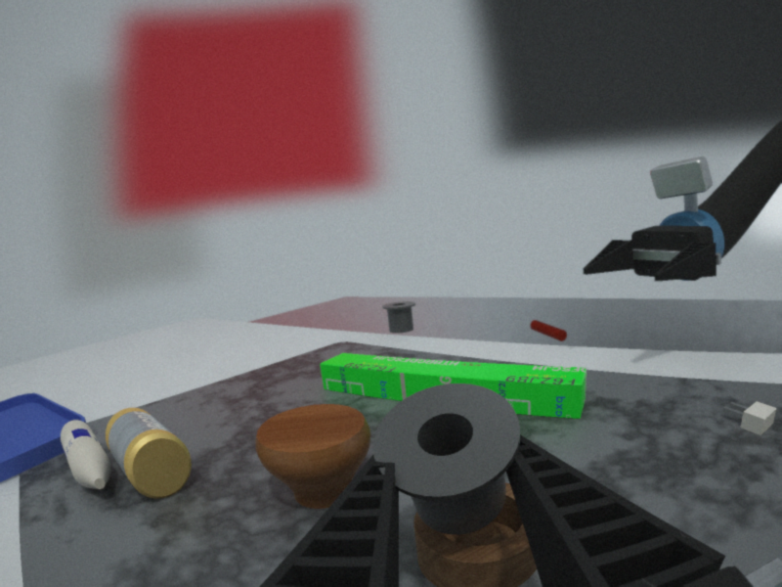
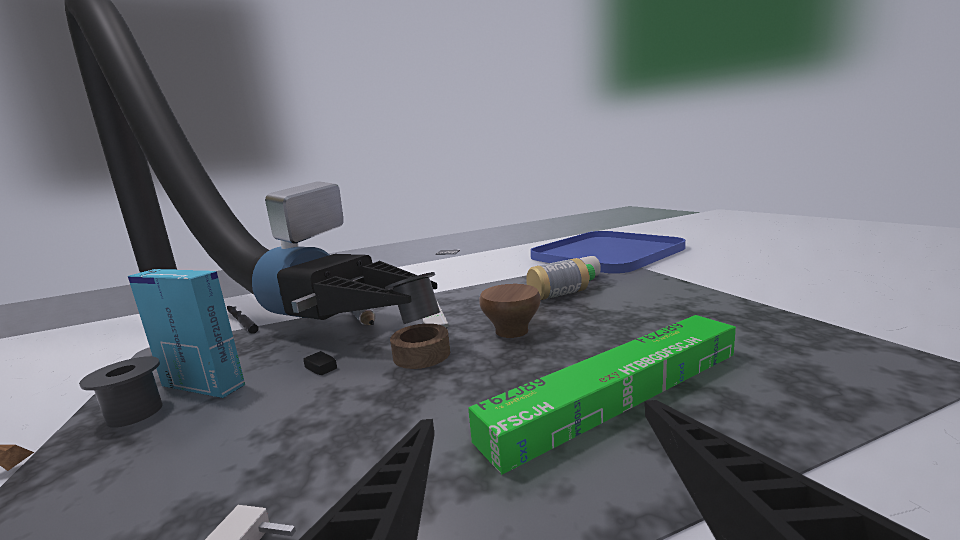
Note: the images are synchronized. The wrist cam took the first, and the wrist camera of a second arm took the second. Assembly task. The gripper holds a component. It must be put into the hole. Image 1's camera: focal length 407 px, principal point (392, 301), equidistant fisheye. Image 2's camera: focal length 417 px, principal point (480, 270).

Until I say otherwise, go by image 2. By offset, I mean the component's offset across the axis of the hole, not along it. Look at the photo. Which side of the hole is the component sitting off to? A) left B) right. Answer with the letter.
B
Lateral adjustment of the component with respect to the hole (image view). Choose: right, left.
Left
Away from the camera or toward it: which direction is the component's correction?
Toward the camera.
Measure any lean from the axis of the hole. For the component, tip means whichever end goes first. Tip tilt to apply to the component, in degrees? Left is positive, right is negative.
+10°
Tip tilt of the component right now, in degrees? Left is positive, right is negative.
-10°
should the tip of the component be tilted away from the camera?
yes
